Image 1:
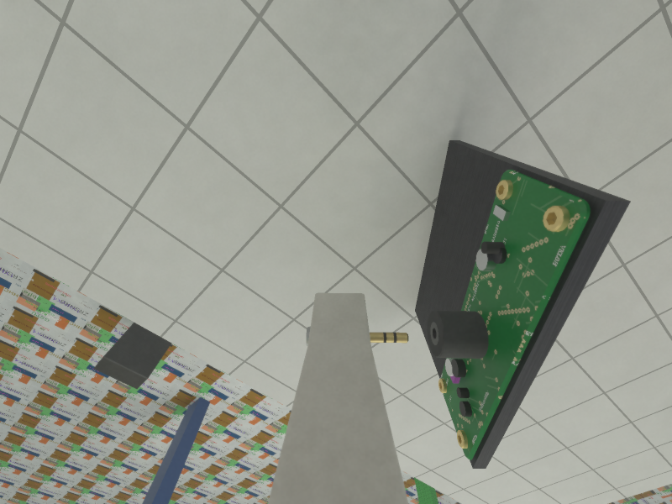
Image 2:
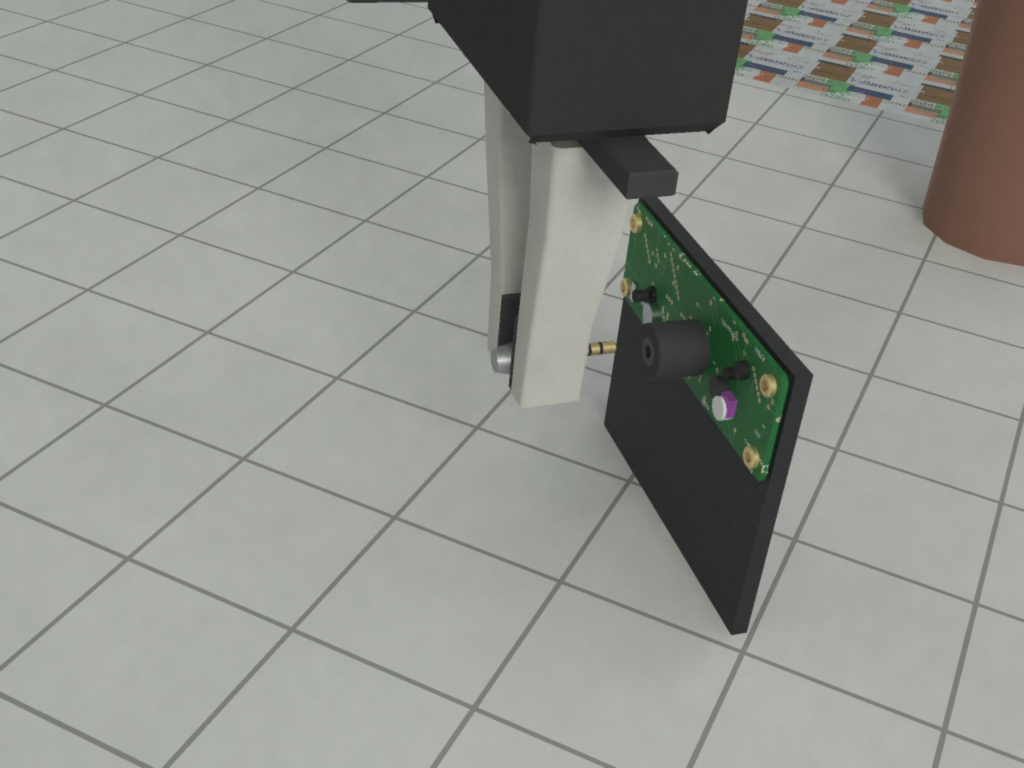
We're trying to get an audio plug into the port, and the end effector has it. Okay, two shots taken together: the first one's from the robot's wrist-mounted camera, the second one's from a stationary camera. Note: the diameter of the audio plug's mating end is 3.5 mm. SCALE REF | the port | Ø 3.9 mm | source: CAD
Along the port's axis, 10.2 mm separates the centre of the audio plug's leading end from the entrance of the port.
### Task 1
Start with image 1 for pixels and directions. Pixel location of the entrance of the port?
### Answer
(434, 333)

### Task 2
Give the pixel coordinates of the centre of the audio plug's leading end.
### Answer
(407, 337)

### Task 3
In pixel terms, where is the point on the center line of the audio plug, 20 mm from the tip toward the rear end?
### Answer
(350, 337)

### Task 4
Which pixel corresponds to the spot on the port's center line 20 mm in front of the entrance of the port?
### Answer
(378, 332)

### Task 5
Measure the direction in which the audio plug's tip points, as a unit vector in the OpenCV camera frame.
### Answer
[1.00, 0.01, -0.02]

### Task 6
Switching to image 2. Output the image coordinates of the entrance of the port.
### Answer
(648, 351)

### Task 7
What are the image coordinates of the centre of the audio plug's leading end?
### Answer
(615, 346)

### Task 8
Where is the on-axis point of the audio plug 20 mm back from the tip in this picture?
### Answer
(547, 354)

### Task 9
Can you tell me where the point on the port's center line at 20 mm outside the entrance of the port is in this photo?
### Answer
(581, 357)

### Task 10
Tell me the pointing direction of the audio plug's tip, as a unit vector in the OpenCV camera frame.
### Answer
[0.95, -0.12, 0.30]

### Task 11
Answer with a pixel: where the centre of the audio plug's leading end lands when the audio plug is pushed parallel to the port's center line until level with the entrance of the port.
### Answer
(649, 343)

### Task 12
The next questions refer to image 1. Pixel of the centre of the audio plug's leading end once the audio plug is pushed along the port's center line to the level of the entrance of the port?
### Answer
(436, 338)

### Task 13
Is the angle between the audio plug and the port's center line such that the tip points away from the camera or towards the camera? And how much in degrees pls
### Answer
2° towards

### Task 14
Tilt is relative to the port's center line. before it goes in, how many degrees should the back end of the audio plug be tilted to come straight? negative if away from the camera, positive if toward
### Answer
+2°

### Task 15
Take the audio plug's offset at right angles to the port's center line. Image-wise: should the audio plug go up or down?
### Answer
Up

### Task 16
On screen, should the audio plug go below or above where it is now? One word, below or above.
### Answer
above

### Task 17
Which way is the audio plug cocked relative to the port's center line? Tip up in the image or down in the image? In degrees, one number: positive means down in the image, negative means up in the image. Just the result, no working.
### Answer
0

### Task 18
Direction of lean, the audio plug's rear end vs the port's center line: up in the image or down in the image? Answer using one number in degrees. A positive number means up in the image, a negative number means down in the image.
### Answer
0

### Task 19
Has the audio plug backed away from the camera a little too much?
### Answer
No

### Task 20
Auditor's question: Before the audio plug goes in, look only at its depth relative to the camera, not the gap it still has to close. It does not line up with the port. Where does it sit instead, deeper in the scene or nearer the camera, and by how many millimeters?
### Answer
Nearer the camera, 2.0 mm

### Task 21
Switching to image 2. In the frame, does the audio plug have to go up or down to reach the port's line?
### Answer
It has to go down in the frame.

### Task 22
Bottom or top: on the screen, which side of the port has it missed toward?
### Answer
top
